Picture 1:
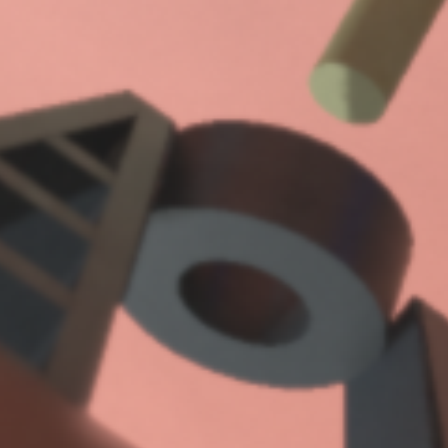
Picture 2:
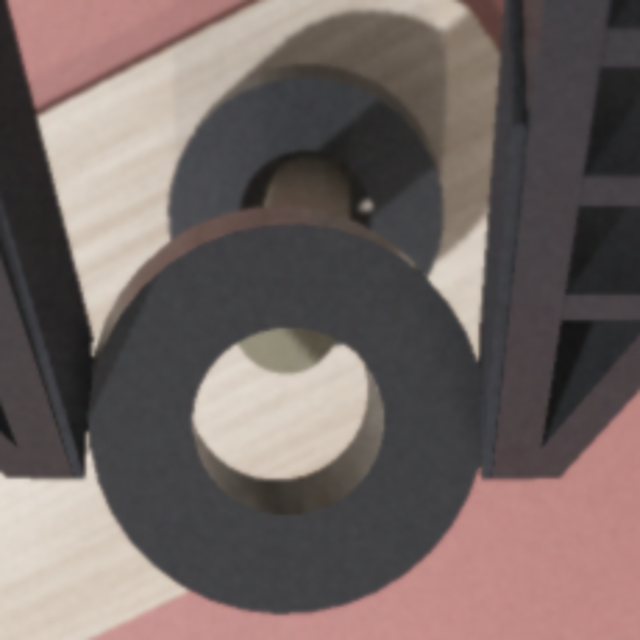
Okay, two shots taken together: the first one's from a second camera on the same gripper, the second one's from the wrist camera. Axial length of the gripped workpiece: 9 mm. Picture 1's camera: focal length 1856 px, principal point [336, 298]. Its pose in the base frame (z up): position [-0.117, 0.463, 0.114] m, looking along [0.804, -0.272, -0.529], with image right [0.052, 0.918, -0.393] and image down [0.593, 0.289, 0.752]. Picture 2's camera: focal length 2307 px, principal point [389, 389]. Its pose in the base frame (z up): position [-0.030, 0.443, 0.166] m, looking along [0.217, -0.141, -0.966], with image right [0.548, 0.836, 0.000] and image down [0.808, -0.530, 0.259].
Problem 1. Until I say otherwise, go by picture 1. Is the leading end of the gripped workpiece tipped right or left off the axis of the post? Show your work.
Leading end at [277, 214]
10 mm back along its center line: [239, 315]
If it were straight, that would be at [222, 310]
The difference has a component of 16.5 px right
At about 13.28 px/mm, that's 16.5 / 13.28 = 1.2 mm
Its tail end leans asin(1.2 / 10) = 7° that way, so its leading end points left
So: left
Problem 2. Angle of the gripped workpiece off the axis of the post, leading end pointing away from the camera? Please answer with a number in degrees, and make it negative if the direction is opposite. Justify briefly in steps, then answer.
If it were straight, the gripped workpiece would be seen about 57° from end-on
It's seen about 54° from end-on
Its tail end leans 57 - 54 = 3° towards the camera, so its leading end points away from the camera
So: 3
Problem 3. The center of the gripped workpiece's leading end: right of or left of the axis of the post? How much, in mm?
left, 0.1 mm
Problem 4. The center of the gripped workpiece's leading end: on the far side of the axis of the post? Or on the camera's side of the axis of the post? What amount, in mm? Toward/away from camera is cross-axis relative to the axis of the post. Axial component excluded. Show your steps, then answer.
Picture 1: leading end at [277, 214], post at [346, 95]
Picture 2: leading end at [278, 392], post at [285, 322]
Let g be the gap along the axis, d the offset away from picture 1's camera, and s the offset to the right in picture 1
s ≈ -0.1 mm
In picture 1 it looks 10.7 mm out along the axis: 0.79 g + 0.61 d = 10.7
In picture 2 it looks 4.1 mm out along the axis: 0.23 g + 0.9 d - 0.37 s = 4.1
Solving: g = 12.5 mm, d = 1.3 mm
So: far side, 1.3 mm
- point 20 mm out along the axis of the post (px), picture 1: [243, 278]
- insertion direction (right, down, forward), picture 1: [0.39, -0.75, 0.53]
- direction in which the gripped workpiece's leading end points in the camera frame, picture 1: [0.27, -0.78, 0.56]
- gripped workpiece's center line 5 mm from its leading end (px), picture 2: [284, 408]
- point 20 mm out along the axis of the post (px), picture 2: [270, 405]
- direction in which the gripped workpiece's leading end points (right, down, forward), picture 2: [-0.11, -0.19, 0.98]
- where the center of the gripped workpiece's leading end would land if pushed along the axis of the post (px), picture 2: [287, 341]
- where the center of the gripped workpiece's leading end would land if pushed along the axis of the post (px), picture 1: [340, 102]
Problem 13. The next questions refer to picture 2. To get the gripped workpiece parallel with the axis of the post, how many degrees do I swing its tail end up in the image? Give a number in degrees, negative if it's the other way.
-4
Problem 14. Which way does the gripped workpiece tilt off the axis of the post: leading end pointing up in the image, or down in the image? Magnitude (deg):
down, 4 degrees
